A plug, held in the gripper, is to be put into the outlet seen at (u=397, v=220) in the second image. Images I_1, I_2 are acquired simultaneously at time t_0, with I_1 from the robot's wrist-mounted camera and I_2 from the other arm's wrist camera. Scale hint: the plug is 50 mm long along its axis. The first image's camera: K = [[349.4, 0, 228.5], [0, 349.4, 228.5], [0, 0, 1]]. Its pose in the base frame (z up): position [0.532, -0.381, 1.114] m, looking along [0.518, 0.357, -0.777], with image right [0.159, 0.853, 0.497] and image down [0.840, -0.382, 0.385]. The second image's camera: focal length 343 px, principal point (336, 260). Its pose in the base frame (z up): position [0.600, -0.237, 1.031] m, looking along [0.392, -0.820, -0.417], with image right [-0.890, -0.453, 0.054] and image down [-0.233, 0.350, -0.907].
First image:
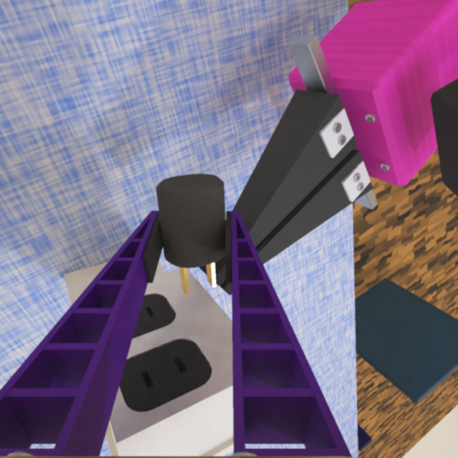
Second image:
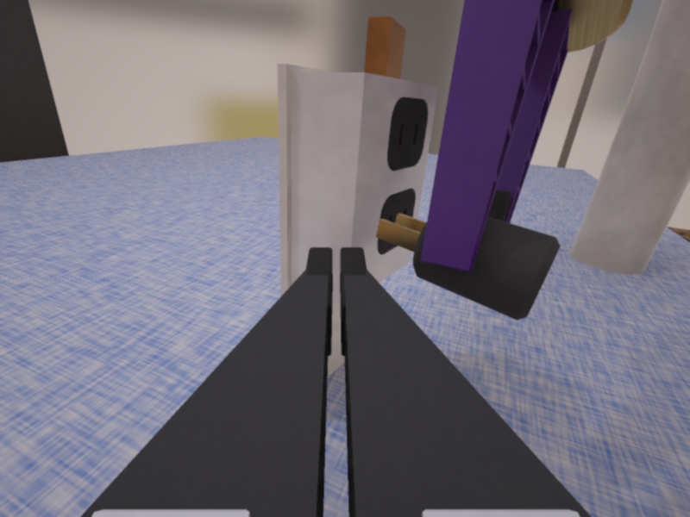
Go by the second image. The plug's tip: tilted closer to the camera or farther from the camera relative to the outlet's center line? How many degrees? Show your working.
If it were straight, the plug would be seen about 65° from end-on
It's seen about 65° from end-on
Its tail end leans 65 - 65 = 0°
Answer: 0°
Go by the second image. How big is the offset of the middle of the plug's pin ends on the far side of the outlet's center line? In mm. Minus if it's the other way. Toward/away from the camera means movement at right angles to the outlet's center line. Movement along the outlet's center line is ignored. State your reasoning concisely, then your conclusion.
The second image: tip at (387, 224), outlet at (397, 220)
The first image: tip at (198, 288), outlet at (136, 316)
Let g be the gap along the axis, d the offset away from the second image's camera, and s the offset downward in the second image
s ≈ 2.3 mm
In the second image it looks -3.0 mm out along the axis: 0.91 g + 0.41 d = -3.0
In the first image it looks 28.6 mm across the axis (right is positive): -0.99 d + 0.15 s = 28.6
Solving: g = 9.6 mm, d = -28.5 mm
Answer: -28.5
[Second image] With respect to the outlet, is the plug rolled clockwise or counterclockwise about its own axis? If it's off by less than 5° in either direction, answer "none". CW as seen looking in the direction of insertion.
none
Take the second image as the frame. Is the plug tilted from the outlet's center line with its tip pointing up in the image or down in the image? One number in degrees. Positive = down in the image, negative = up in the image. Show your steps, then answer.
Tip at (387, 224)
30 mm back along its center line: (472, 255)
If it were straight, that would be at (474, 247)
The difference has a component of 8.3 px down in the image
At about 3.34 px/mm, that's 8.3 / 3.34 = 2.5 mm
Its tail end leans asin(2.5 / 30) = 5° that way, so its tip points up in the image
Answer: -5
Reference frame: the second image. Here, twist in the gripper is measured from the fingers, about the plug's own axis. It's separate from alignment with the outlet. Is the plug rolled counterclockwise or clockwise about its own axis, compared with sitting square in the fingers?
counterclockwise
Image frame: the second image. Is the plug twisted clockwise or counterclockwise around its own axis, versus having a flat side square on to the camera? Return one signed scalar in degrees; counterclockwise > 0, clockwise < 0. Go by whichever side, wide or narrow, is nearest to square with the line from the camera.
19
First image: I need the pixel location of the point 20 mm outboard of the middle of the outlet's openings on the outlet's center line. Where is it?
(130, 278)
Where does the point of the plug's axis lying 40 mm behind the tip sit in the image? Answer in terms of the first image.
(191, 204)
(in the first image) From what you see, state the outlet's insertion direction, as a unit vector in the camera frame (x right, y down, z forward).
[0.01, 0.89, 0.45]
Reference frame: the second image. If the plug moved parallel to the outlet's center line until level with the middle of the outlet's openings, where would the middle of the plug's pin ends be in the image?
(364, 218)
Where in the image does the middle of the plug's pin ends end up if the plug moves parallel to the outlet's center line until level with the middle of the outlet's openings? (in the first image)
(199, 304)
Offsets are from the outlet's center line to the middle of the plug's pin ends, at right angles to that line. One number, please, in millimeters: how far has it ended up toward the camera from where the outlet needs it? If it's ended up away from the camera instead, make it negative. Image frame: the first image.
-1.0 mm
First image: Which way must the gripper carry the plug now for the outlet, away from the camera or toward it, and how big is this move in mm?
Toward the camera, 1.0 mm.
